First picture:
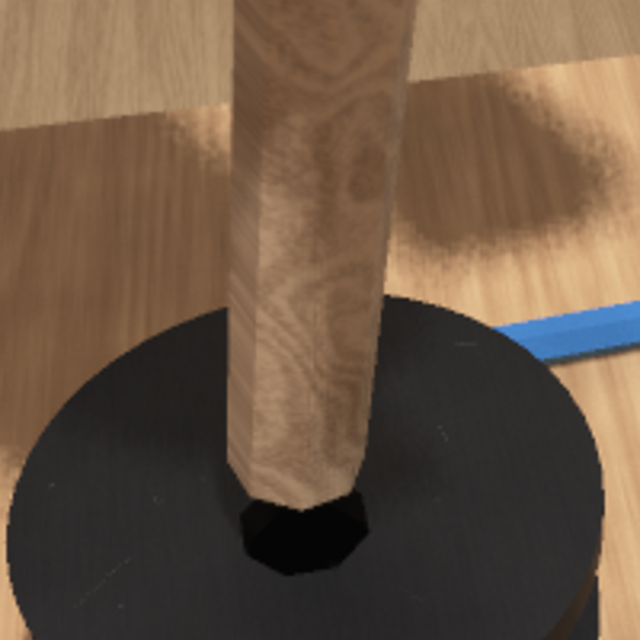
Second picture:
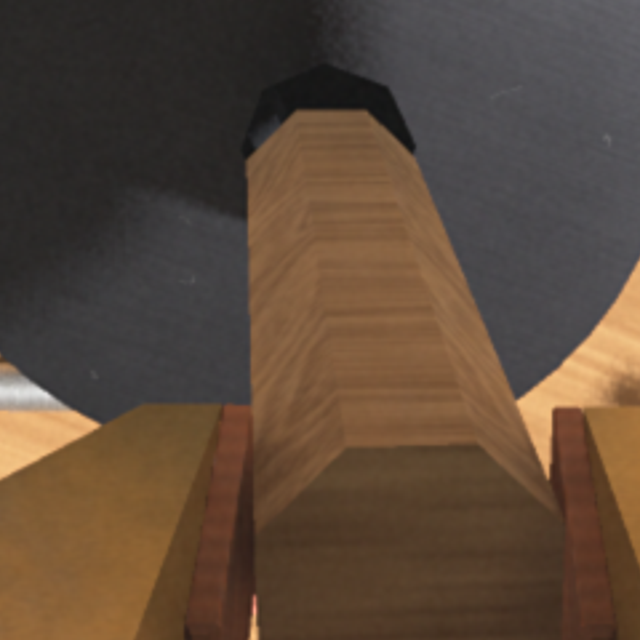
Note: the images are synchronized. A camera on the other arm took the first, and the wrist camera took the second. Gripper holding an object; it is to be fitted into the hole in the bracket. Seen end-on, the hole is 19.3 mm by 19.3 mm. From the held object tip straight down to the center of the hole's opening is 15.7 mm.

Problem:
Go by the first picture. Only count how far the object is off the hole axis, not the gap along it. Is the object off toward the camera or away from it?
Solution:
toward
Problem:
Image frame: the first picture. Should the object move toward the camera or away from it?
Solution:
away
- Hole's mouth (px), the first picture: (304, 523)
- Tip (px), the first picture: (296, 457)
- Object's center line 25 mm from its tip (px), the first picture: (304, 331)
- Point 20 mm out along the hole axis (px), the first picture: (286, 435)
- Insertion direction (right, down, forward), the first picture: [0.06, 0.64, 0.77]
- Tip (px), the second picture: (331, 193)
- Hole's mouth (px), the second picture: (328, 148)
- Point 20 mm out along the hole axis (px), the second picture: (321, 211)
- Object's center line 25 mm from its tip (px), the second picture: (342, 248)
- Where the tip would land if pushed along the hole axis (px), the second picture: (336, 145)
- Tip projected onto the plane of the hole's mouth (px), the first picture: (309, 526)
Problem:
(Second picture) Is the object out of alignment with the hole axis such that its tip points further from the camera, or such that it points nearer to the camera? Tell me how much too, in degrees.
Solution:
9° further
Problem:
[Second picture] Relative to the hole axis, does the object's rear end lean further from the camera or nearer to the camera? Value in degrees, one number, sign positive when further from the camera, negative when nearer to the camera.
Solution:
-9
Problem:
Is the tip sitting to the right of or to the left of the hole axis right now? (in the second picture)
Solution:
Right
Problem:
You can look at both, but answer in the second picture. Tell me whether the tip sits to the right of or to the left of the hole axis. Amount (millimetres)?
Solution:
1 mm right
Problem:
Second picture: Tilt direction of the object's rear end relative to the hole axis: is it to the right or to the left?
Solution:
Right
